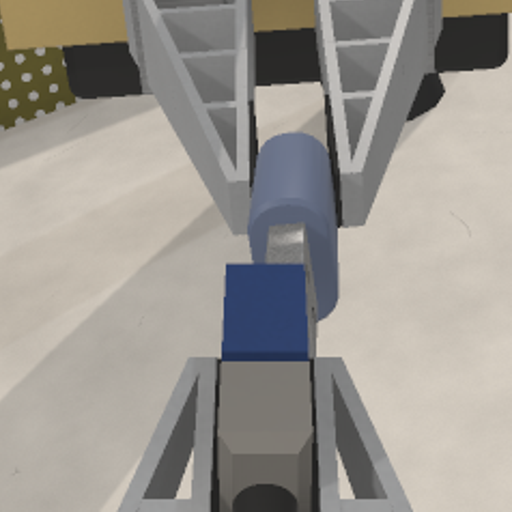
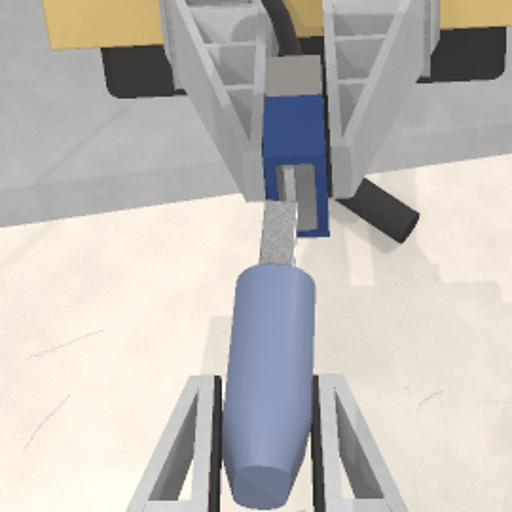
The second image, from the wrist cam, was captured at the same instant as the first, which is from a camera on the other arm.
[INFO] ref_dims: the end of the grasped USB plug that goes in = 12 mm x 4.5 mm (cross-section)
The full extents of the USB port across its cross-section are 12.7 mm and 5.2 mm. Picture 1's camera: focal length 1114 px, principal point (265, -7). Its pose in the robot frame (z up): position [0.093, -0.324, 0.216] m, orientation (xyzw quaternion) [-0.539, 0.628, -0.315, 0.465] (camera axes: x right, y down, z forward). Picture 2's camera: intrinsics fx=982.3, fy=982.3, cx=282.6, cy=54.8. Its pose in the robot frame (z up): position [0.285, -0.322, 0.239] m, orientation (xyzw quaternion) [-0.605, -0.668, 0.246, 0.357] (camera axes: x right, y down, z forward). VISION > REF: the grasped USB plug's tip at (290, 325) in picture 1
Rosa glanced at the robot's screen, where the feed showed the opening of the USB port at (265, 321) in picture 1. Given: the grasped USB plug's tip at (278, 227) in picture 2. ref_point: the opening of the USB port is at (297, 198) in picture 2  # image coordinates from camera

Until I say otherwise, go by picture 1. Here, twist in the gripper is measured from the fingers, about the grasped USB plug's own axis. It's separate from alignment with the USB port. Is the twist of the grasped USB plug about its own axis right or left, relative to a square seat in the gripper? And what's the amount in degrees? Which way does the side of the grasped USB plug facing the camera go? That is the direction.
Left, 4°
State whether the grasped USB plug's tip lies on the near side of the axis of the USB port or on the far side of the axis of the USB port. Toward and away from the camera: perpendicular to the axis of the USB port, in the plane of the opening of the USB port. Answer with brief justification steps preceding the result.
Picture 1: tip at (290, 325), USB port at (265, 321)
Picture 2: tip at (278, 227), USB port at (297, 198)
Let g be the gap along the axis, d the offset away from picture 1's camera, and s the offset to the right in picture 1
s ≈ 2.8 mm
In picture 1 it looks -0.4 mm out along the axis: 0.67 g - 0.74 d + 0.01 s = -0.4
In picture 2 it looks 3.9 mm out along the axis: 0.7 g + 0.71 d + 0.02 s = 3.9
Solving: g = 2.6 mm, d = 2.9 mm
So: Far side
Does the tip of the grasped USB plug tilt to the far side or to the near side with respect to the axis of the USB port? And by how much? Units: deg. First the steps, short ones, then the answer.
Tip at (290, 325)
30 mm back along its center line: (297, 192)
If it were straight, that would be at (285, 171)
The difference has a component of 20.0 px to the far side
At about 6.01 px/mm, that's 20.0 / 6.01 = 3.3 mm
Its tail end leans asin(3.3 / 30) = 6° that way, so its tip points to the near side
So: Near side, 6°
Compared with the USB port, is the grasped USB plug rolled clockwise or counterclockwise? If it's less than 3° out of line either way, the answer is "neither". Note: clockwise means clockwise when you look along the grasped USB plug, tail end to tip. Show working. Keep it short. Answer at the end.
Across its tip, its midline runs from (270, 326) to (309, 323)
Matched to the USB port, that would run from (270, 324) to (309, 325)
So it's rolled about 8° clockwise
So: Clockwise
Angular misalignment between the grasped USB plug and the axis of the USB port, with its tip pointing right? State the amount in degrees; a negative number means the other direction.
-3
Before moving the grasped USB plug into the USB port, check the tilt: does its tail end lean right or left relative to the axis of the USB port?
Right
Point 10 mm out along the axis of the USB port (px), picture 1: (265, 262)
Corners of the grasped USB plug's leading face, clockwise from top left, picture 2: (265, 198), (298, 201), (291, 254), (259, 251)
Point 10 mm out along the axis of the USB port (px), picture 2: (298, 252)
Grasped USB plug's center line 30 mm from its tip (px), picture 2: (264, 435)
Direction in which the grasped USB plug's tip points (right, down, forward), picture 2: [0.05, -0.68, 0.73]
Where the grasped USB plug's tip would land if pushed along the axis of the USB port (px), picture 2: (278, 213)
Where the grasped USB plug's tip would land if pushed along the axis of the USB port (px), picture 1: (290, 341)
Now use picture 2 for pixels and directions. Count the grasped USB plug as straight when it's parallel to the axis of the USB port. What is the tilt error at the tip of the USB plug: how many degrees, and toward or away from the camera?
7° toward the camera
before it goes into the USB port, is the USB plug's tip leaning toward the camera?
yes
